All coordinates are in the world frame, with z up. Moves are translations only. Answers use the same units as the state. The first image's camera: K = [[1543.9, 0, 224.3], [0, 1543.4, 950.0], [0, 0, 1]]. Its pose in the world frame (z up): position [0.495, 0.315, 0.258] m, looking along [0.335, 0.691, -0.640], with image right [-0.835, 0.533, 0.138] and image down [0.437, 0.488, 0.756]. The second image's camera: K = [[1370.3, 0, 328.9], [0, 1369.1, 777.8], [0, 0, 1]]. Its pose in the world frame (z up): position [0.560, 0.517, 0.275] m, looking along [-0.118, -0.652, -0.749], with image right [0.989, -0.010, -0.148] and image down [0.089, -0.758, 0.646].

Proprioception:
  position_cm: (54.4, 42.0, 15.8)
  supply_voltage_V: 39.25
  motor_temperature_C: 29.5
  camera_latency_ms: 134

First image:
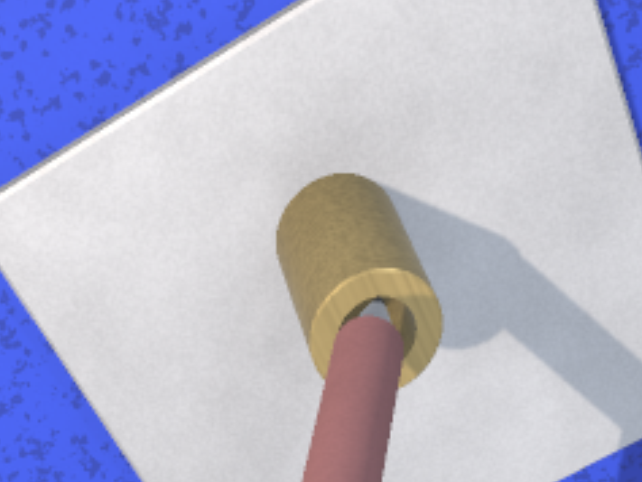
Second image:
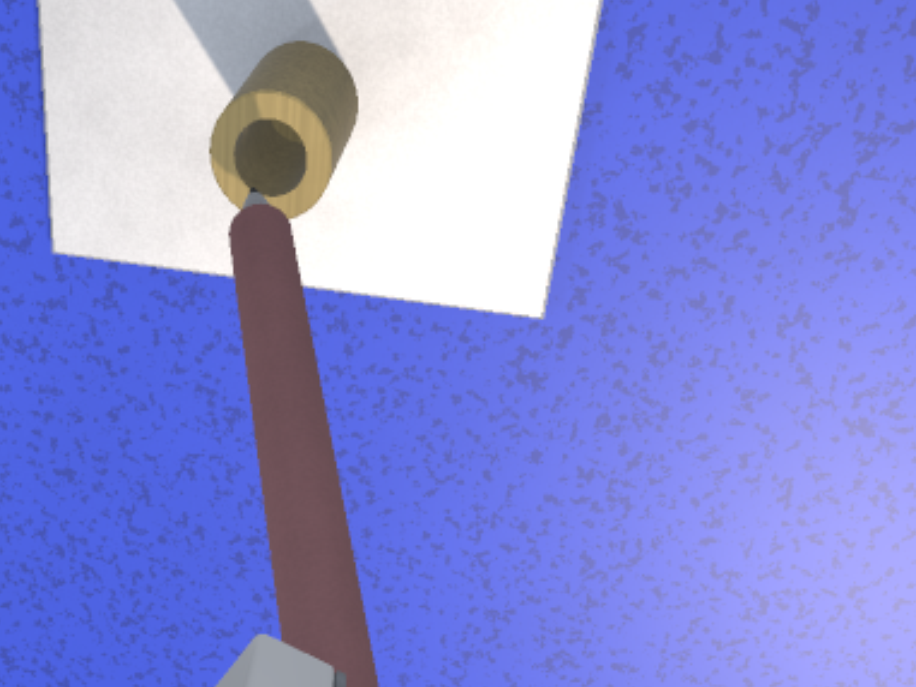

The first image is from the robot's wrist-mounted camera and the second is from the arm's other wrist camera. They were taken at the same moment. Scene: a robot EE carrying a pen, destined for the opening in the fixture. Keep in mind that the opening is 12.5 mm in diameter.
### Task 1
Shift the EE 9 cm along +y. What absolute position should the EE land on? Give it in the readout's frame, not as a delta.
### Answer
(54.4, 51.0, 15.8)
